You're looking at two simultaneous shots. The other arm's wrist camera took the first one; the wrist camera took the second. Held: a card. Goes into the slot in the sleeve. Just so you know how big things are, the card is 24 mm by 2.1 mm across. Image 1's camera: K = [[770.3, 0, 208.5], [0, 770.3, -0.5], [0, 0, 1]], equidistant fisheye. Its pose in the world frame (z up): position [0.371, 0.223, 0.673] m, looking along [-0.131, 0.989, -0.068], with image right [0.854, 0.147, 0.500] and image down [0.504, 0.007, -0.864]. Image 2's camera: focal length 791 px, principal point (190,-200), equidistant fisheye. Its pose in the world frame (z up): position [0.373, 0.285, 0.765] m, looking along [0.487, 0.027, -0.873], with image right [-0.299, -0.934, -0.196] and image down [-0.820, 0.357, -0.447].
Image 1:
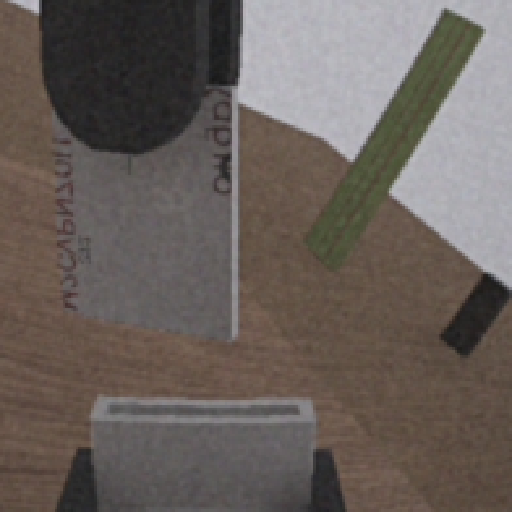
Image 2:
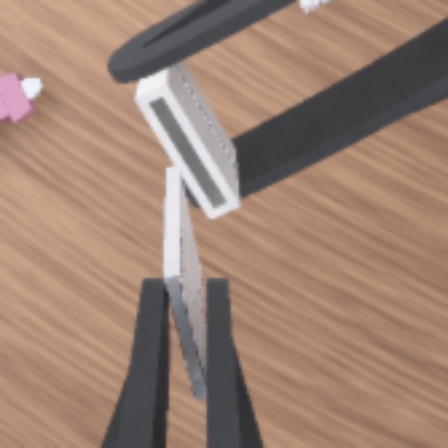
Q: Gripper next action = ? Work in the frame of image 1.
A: Roll the card 18° anticlockwise, as seen from its rear end. Shift the card 7 mm to the right and 5 mm nearer to the camera. Then guide it straight in.
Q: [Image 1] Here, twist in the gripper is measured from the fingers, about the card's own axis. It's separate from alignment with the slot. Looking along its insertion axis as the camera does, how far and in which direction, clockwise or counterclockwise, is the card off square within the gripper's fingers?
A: It's 9° counterclockwise off square in the fingers.
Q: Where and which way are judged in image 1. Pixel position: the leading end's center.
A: (146,324)
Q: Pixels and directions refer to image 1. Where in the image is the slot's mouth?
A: (203,410)
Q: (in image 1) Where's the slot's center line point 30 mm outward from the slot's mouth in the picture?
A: (201,190)
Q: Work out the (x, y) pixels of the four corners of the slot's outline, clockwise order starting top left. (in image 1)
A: (108,402), (298,404), (300,415), (105,413)
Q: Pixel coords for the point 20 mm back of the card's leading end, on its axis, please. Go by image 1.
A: (142,178)
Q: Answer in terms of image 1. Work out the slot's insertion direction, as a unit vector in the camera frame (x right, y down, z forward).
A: [0.01, 1.00, -0.01]
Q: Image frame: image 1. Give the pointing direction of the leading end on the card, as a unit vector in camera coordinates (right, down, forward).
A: [0.01, 1.00, 0.02]
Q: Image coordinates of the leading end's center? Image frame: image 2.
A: (185,225)
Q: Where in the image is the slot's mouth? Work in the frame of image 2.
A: (188,154)
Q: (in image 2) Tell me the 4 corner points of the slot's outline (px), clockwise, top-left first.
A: (148,103), (162,96), (227,202), (214,209)
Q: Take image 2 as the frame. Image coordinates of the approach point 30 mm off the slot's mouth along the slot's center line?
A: (185,246)
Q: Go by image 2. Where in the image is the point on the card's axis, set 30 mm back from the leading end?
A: (187,333)
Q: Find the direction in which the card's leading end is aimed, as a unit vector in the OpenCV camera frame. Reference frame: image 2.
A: [-0.01, -0.02, 1.00]
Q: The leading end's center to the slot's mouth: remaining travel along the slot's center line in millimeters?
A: 11 mm
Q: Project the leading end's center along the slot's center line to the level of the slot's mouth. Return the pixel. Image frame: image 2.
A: (186,195)
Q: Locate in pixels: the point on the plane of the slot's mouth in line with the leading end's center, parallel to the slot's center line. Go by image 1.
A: (148,394)
